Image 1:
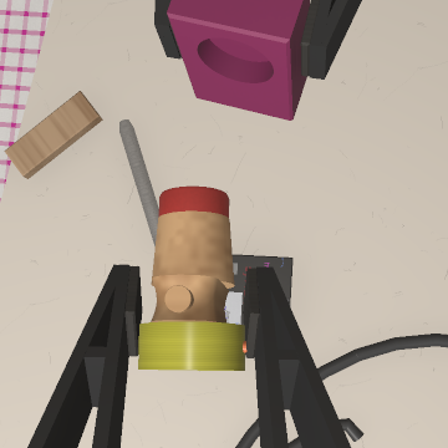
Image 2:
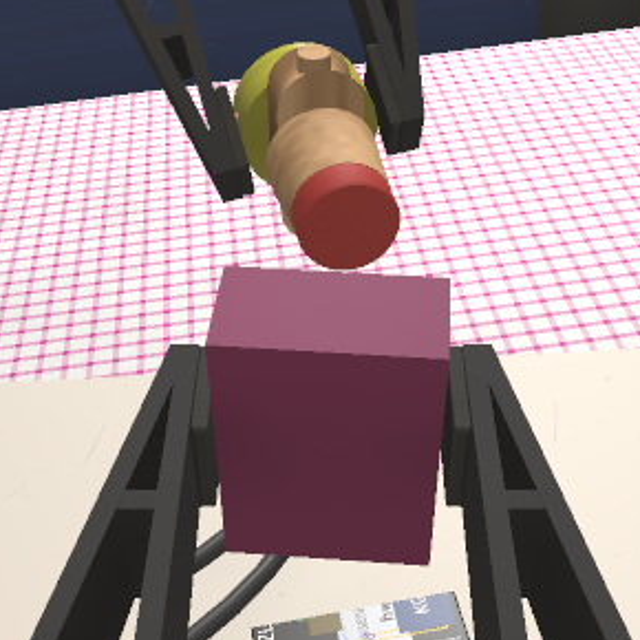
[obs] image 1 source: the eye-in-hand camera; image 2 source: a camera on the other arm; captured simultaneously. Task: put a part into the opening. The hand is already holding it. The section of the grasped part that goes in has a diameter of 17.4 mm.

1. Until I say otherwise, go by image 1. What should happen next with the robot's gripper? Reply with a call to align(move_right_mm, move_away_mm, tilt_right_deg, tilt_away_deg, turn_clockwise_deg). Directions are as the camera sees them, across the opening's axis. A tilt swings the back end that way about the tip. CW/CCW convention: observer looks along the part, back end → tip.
align(-1.3, -5.3, -18, 2, 0)
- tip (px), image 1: [194, 195]
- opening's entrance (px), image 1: [235, 61]
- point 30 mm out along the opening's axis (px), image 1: [196, 172]
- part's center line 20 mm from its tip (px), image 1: [193, 275]
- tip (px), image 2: [350, 229]
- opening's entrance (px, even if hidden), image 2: [331, 346]
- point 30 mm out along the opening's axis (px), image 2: [347, 217]
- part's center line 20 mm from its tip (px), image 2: [324, 166]
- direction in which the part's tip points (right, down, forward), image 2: [0.22, 0.63, -0.75]
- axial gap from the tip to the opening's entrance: 34.1 mm
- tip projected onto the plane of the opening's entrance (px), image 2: [332, 374]
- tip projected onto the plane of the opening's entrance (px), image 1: [236, 72]
